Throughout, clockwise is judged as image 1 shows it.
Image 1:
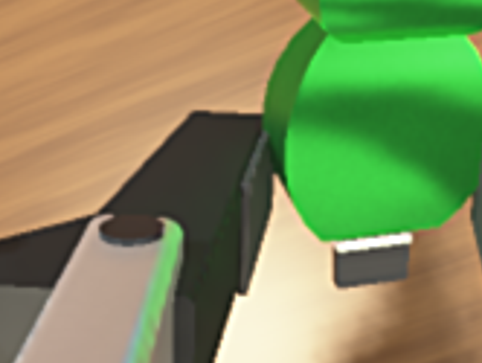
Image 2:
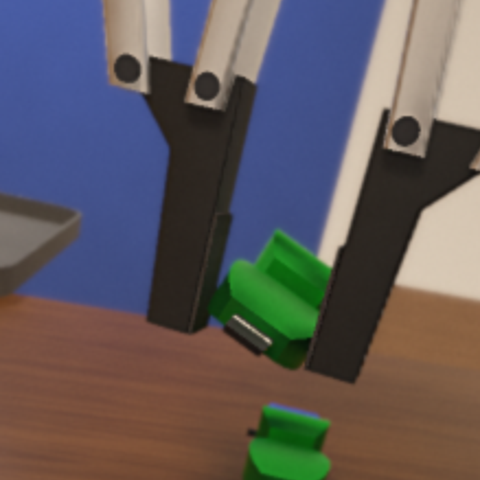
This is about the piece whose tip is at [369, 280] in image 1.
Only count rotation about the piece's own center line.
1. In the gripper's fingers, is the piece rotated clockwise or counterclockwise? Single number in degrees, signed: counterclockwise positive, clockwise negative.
+20

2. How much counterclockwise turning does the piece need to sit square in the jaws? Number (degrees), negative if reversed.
-20
